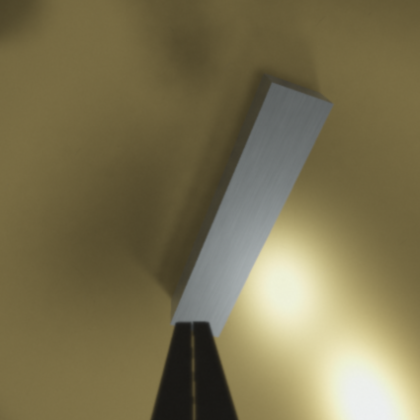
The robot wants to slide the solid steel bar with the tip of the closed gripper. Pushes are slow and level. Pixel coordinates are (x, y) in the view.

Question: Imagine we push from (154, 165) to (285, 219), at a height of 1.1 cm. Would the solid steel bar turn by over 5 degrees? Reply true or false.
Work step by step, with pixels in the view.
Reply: In the view, it goes mostly right.
The center of mass is at (238, 218).
The push's line passes above the center of mass.
Pushing right, above the center of mass, turns it clockwise.
Answer: true
